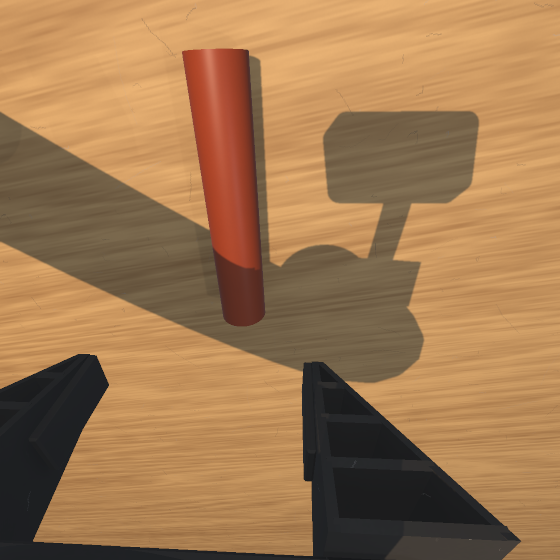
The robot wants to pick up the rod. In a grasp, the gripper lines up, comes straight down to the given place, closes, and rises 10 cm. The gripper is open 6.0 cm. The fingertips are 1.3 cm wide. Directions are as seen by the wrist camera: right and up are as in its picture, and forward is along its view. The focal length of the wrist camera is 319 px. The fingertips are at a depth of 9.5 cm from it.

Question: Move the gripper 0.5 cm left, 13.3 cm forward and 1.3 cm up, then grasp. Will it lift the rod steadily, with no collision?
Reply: Yes.

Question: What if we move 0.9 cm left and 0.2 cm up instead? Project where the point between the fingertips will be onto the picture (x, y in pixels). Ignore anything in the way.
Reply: (171, 365)

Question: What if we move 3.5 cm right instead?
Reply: (320, 373)

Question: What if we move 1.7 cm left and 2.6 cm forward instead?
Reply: (174, 353)

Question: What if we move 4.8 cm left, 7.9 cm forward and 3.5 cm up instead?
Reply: (150, 267)
